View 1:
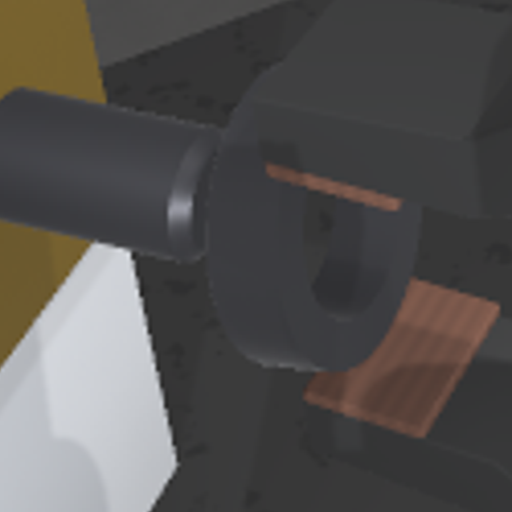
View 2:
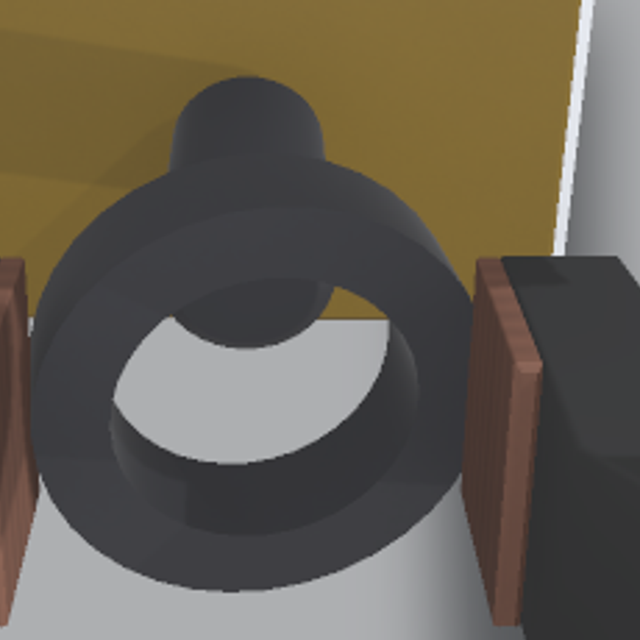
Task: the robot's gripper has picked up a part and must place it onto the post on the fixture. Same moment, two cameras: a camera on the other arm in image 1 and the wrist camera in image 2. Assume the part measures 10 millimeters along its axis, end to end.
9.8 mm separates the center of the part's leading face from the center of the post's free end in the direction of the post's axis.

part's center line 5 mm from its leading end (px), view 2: (257, 379)
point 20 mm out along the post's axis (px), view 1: (358, 229)
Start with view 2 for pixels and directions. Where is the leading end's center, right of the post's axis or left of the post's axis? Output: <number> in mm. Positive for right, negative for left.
0.3
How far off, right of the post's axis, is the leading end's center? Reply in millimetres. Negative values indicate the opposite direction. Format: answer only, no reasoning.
0.3
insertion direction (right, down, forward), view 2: [0.01, -0.43, 0.90]
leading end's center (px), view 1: (286, 209)
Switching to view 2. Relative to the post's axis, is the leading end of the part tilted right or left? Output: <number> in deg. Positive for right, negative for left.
-10
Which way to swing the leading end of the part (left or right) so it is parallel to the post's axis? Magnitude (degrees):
right, 10 degrees
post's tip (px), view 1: (216, 198)
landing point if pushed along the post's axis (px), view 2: (248, 287)
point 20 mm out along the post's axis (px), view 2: (242, 414)
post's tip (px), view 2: (245, 284)
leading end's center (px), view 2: (247, 346)
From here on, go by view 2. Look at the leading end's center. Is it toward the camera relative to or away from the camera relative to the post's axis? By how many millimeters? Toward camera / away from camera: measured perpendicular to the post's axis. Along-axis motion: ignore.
away, 0.3 mm
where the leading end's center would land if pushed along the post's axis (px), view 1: (216, 194)
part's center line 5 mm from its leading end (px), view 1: (321, 212)
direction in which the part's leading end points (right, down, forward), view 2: [-0.16, -0.42, 0.89]
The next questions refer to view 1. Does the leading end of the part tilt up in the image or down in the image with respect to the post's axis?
down
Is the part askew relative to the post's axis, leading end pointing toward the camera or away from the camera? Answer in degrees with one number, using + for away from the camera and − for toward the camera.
7
